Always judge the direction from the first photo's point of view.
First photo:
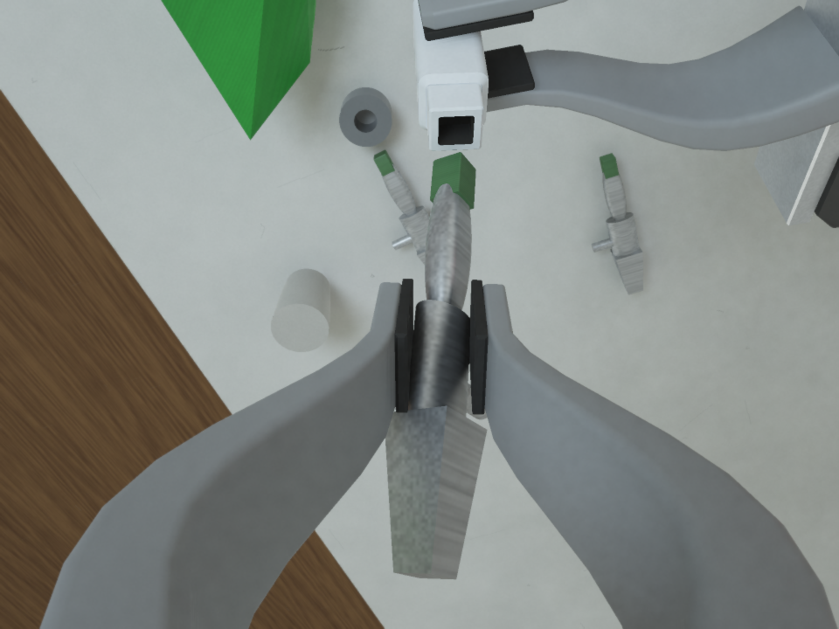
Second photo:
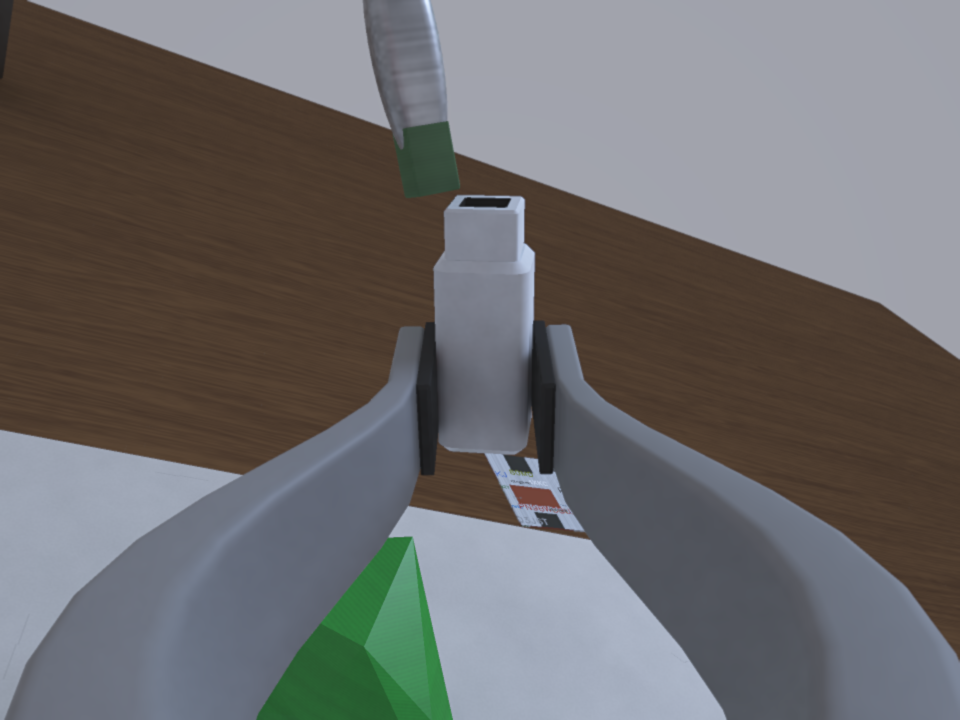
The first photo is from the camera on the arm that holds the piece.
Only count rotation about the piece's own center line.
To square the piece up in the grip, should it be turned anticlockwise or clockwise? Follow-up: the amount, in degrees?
31 deg clockwise

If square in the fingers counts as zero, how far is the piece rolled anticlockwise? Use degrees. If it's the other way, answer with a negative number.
31
